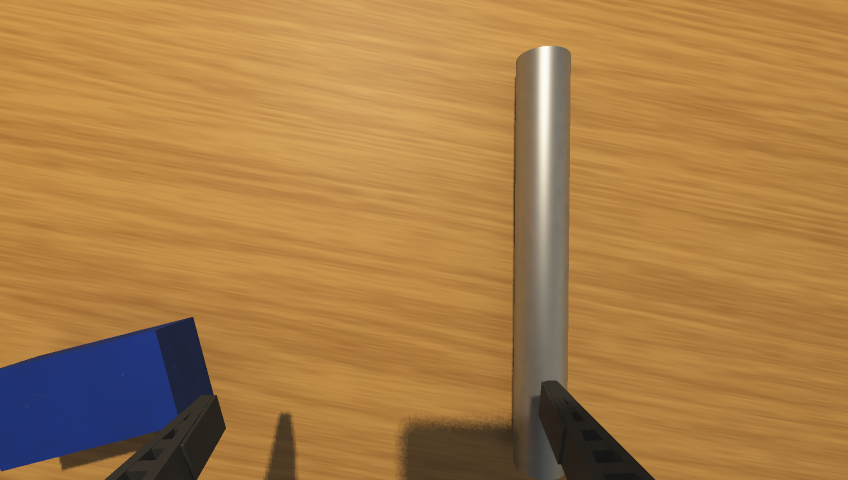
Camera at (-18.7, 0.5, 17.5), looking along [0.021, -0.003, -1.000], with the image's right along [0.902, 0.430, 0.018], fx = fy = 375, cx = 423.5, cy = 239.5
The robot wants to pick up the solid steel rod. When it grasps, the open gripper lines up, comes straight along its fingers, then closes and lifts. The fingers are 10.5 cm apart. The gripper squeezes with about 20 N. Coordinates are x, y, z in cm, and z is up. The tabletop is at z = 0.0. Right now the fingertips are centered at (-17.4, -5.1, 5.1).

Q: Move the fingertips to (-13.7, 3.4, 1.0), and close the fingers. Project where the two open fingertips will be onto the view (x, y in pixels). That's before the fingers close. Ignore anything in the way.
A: (429, 229) and (665, 221)

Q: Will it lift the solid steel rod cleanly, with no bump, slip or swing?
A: Yes.

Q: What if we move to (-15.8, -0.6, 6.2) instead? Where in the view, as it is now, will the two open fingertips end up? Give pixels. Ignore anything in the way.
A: (318, 315) and (663, 302)
